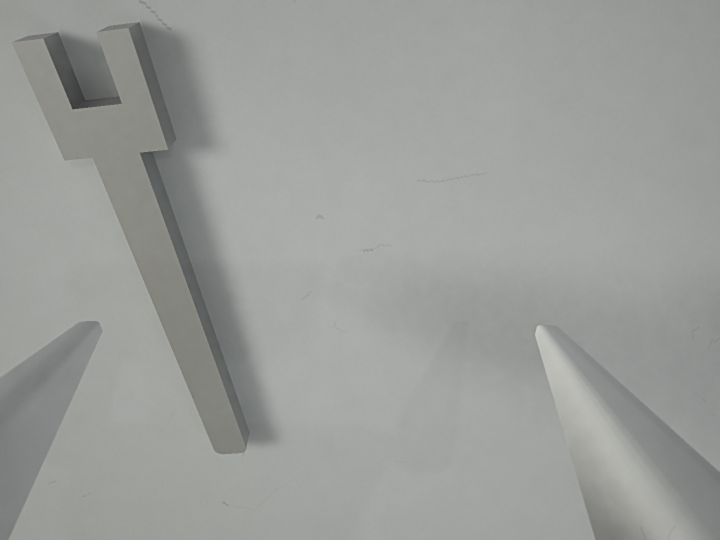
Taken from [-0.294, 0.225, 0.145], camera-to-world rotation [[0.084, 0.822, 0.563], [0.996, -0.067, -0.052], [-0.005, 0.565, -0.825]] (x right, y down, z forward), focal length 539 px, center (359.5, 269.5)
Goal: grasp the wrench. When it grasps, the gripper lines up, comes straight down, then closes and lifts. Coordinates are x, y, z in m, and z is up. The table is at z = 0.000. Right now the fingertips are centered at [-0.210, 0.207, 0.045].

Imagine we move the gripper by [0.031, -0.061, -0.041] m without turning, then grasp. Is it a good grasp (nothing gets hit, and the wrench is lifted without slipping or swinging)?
Yes

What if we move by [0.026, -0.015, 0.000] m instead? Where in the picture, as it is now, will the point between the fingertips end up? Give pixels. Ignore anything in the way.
[277, 406]

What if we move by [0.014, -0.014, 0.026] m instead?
[255, 458]

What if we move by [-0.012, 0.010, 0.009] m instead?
[355, 311]

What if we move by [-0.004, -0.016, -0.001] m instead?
[250, 319]

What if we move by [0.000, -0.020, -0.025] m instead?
[256, 276]

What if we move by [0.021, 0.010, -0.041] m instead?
[365, 295]

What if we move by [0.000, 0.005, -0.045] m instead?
[345, 233]
